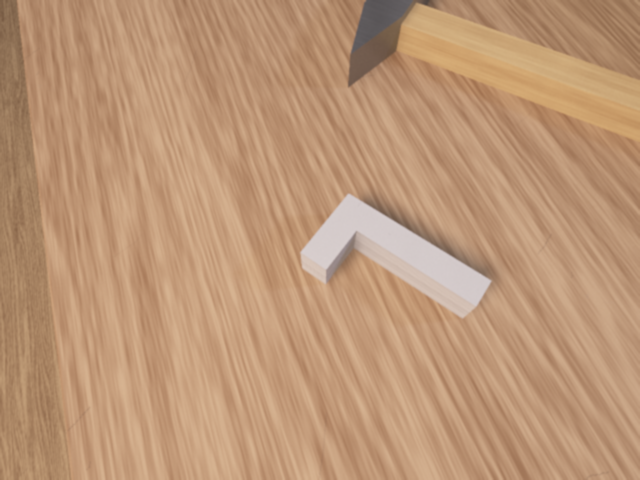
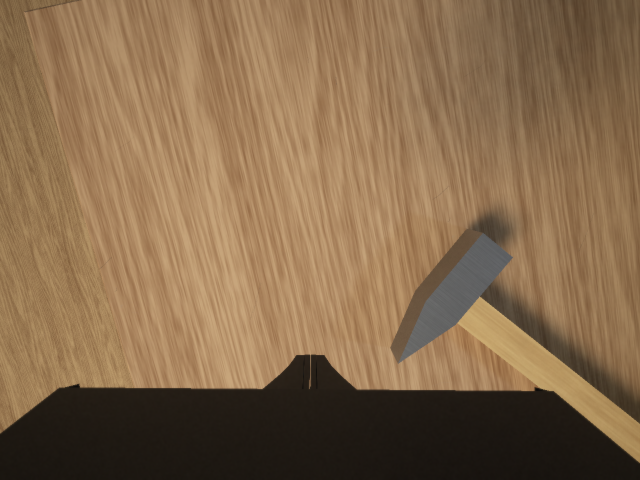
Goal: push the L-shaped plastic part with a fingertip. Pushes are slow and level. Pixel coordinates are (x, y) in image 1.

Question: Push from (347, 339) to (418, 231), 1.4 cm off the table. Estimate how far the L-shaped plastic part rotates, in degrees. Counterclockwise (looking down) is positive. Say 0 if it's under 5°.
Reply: 36
